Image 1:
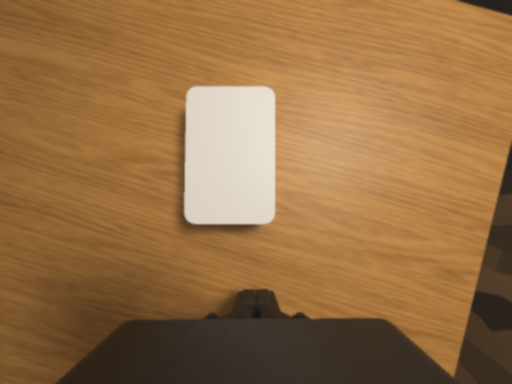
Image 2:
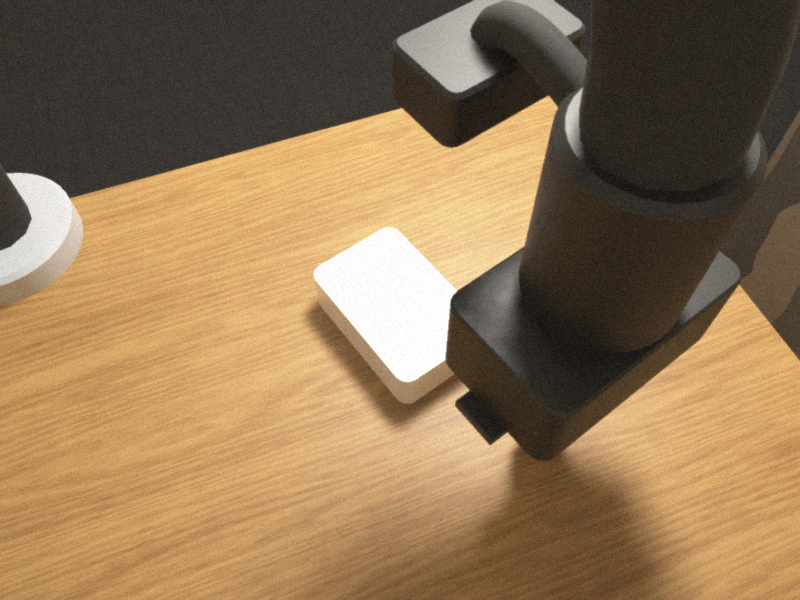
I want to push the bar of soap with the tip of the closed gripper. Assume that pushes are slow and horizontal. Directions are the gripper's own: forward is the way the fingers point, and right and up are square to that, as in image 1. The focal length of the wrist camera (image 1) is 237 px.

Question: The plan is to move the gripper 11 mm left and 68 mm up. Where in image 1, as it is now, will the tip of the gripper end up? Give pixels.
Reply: (239, 201)

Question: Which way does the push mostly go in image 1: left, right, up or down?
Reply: up

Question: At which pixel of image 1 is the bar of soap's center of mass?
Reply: (232, 158)

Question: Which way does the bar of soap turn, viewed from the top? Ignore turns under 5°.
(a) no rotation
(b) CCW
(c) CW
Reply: a

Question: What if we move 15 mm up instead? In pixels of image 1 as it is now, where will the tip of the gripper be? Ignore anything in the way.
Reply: (255, 278)

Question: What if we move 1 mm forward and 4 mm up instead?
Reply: (255, 294)

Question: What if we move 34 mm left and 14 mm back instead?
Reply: (201, 310)

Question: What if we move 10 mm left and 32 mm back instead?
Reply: (236, 326)

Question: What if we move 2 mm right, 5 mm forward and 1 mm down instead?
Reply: (258, 300)
